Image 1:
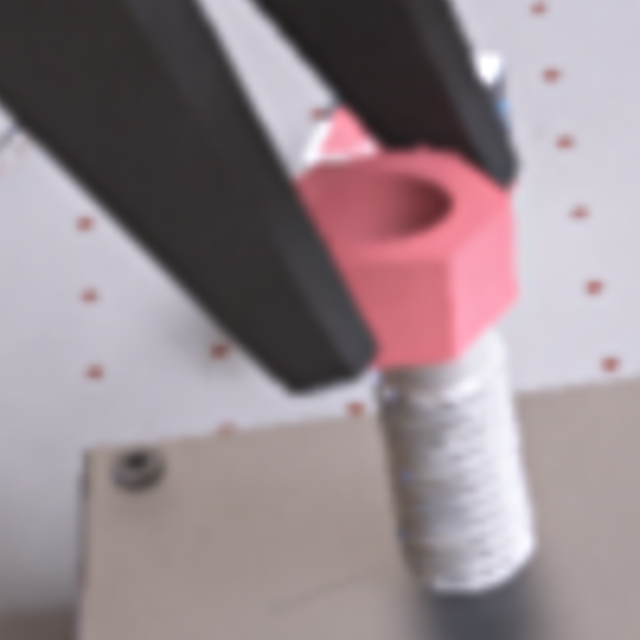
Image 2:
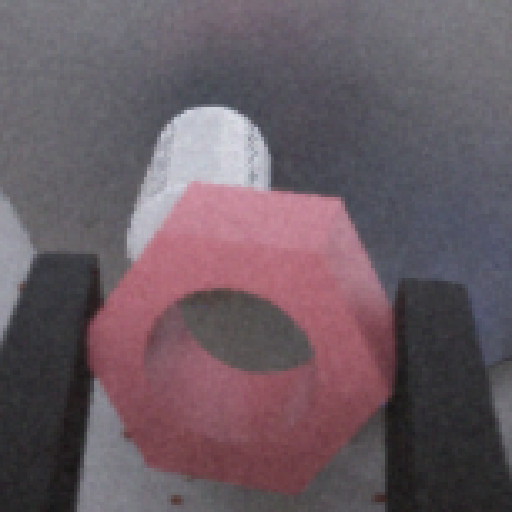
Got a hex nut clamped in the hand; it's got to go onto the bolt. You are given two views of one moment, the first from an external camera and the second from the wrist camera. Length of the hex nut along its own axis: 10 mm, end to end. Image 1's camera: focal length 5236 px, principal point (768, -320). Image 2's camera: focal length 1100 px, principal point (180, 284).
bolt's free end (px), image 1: (434, 354)
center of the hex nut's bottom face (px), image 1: (389, 311)
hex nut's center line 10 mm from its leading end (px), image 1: (382, 209)
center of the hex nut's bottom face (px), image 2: (256, 304)
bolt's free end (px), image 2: (195, 248)
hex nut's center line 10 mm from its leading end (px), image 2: (229, 367)
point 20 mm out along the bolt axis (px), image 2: (174, 369)
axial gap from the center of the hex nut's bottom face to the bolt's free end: 8.8 mm
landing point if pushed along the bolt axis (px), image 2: (258, 257)
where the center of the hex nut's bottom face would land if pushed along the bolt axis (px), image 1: (402, 391)
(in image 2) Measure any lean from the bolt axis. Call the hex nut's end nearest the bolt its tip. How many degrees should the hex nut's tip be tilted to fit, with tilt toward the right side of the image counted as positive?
-9°
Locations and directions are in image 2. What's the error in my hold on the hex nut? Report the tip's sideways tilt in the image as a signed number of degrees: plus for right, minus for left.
9°
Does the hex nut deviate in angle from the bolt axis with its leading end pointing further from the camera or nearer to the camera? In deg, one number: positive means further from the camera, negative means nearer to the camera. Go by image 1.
-7
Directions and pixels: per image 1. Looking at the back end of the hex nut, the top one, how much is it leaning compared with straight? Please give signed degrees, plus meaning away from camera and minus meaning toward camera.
+7°
